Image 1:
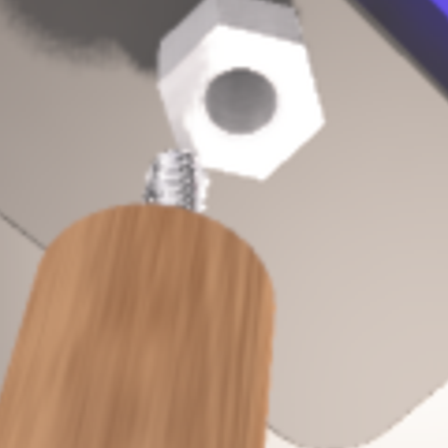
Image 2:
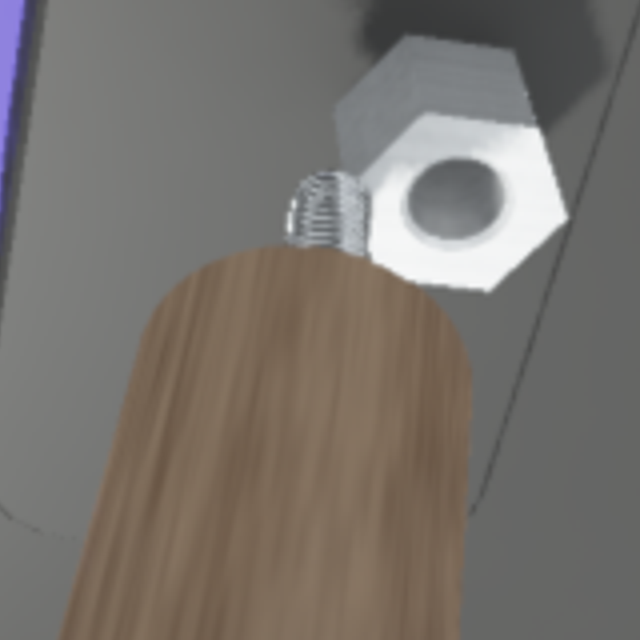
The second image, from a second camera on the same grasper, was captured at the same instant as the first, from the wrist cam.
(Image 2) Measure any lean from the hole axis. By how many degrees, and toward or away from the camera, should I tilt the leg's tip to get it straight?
2 degrees, toward the camera.
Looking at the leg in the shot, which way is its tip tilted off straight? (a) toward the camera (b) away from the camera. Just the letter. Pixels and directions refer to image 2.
b
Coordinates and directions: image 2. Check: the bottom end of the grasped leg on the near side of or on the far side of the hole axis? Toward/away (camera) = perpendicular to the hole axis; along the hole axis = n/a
near side
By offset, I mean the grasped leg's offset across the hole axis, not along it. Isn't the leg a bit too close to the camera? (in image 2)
Yes
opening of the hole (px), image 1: x=241, y=104
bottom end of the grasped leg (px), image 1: x=178, y=173
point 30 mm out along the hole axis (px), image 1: x=253, y=248
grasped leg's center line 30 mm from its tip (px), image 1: x=142, y=372
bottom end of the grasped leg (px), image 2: x=334, y=202
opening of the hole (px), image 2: x=457, y=204
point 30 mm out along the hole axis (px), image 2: x=521, y=474
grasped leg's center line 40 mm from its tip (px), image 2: x=269, y=599
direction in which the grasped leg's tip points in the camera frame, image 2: [0.01, -0.57, 0.83]
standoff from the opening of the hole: 1.3 mm
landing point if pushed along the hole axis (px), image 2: x=332, y=192
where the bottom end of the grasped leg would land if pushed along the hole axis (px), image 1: x=178, y=167
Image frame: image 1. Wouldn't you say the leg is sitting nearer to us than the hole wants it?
No
